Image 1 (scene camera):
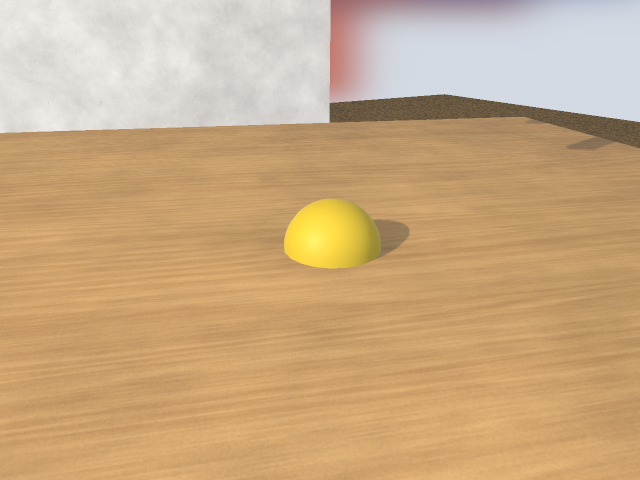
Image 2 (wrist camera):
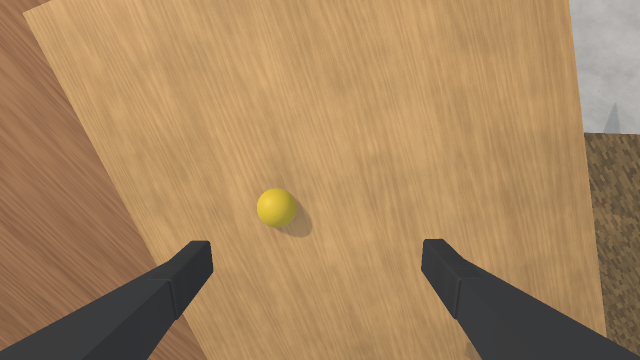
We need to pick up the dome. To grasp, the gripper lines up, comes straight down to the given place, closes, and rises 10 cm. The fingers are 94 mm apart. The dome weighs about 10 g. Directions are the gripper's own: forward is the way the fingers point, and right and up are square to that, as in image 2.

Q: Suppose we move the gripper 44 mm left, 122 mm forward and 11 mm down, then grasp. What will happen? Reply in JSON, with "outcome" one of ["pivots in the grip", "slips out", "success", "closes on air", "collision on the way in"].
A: {"outcome": "slips out"}

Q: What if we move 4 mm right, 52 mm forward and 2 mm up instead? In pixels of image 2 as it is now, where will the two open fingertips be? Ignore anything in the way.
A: (253, 212) and (397, 210)

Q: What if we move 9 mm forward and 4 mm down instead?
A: (221, 254) and (414, 252)

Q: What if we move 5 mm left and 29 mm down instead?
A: (208, 311) and (406, 310)

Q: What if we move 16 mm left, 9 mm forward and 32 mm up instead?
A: (179, 183) and (384, 180)

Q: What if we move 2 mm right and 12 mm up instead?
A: (213, 232) and (427, 231)

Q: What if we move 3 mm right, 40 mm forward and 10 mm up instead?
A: (244, 207) and (402, 205)

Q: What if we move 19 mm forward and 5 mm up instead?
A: (227, 227) and (407, 226)
